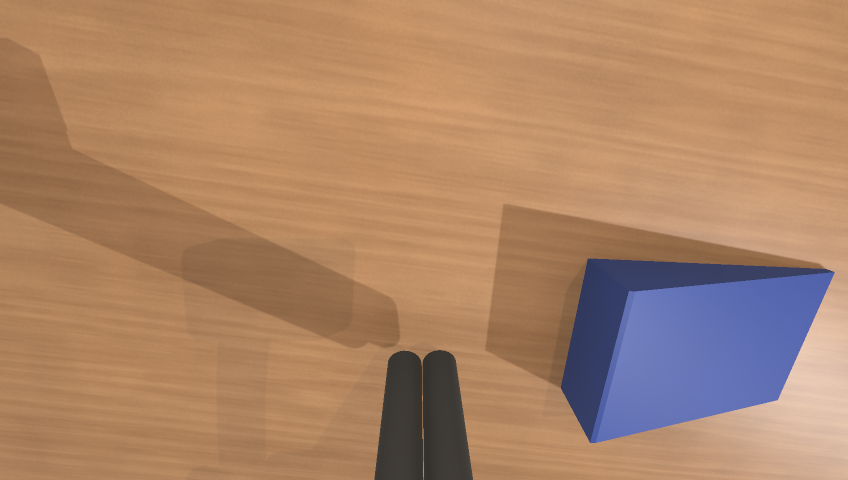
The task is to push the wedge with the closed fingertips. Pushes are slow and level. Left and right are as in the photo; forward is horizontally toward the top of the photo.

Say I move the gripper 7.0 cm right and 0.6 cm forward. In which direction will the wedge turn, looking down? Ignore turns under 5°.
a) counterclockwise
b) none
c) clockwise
b

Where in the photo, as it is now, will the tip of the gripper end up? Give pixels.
[620, 359]

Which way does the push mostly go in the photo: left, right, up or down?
right
